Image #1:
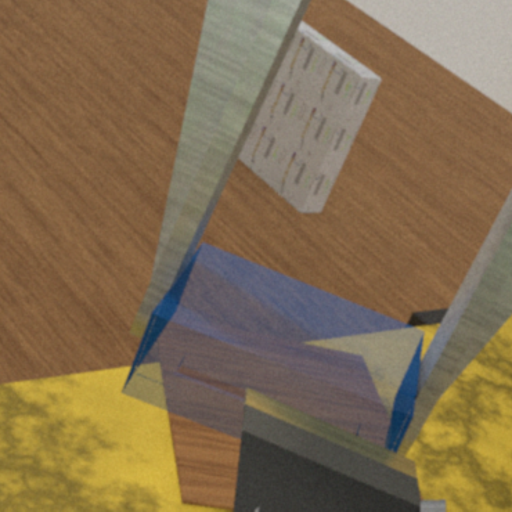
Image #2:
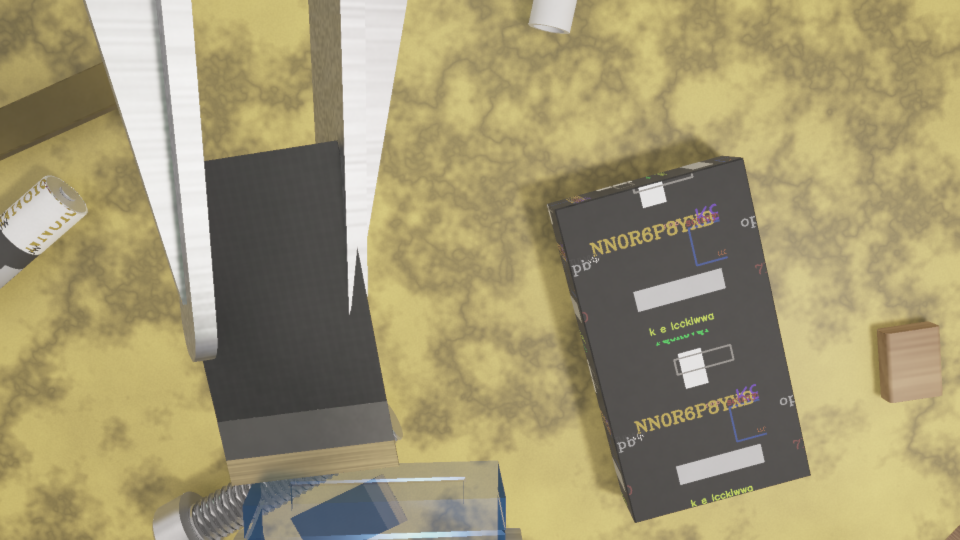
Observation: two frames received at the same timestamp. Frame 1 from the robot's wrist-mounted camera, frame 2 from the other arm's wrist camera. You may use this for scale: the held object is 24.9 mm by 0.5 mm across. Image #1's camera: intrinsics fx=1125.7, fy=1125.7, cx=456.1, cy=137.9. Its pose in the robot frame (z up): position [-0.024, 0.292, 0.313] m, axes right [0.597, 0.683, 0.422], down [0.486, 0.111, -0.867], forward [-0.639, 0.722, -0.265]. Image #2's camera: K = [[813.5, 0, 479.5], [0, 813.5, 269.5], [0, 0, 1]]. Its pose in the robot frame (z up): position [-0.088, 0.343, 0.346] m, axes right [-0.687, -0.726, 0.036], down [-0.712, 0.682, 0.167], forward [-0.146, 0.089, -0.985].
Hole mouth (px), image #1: (267, 404)
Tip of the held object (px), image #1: (332, 426)
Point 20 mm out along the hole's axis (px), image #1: (234, 487)
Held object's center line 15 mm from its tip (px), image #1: (334, 495)
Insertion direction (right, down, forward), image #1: [0.03, -0.25, 0.97]
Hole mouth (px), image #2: (378, 481)
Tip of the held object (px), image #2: (315, 475)
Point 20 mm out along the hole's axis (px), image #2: (375, 352)
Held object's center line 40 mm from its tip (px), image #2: (256, 204)
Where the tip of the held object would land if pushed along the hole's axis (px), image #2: (315, 488)
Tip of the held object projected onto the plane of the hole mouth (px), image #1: (334, 418)

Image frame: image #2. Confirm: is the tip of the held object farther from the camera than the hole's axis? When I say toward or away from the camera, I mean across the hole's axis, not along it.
No

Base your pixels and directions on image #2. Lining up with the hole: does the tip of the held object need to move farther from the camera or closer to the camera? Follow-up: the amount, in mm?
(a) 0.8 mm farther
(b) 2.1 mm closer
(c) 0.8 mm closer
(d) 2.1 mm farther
a

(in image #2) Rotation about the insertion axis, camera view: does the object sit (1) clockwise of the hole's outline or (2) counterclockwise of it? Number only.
1

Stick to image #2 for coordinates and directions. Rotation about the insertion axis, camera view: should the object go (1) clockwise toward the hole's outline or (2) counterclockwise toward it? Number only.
2

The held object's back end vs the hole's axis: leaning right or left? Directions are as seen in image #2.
Left

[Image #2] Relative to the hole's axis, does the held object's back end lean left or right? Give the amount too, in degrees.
Left, 9 degrees

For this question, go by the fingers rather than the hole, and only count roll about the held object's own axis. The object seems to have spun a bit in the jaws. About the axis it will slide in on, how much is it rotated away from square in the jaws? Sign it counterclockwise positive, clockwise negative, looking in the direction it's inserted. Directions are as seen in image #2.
-32°

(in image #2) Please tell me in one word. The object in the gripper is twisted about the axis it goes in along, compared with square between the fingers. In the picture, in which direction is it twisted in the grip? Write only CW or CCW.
CW
